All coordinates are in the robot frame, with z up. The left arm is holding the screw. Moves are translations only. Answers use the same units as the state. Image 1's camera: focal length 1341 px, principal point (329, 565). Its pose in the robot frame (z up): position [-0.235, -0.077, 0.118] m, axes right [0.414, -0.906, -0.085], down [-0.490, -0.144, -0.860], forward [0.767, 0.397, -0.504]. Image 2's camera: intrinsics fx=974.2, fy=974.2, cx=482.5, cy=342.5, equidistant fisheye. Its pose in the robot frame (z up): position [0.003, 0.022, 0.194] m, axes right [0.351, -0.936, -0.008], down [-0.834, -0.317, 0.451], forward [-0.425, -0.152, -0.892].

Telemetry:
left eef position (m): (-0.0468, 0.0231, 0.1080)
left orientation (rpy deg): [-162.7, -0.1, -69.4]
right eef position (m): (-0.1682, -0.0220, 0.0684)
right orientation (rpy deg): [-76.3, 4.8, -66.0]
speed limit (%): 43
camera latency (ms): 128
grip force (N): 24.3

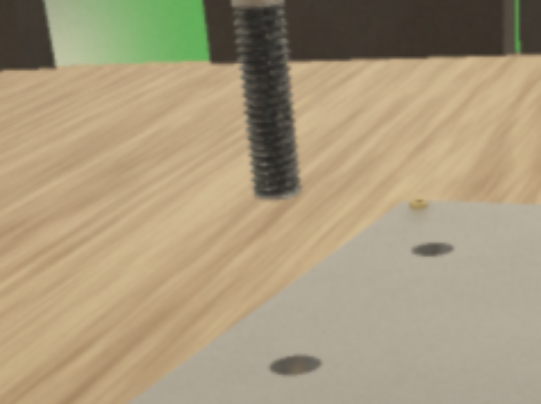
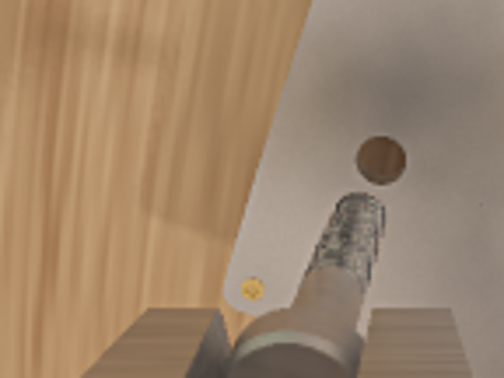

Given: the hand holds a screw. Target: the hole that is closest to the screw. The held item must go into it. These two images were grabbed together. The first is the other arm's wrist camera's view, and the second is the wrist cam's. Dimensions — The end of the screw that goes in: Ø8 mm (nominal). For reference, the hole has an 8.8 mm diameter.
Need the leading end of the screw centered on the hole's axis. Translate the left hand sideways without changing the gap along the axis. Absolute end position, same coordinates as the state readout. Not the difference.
(-0.0468, 0.0231, 0.1080)

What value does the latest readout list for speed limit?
43%
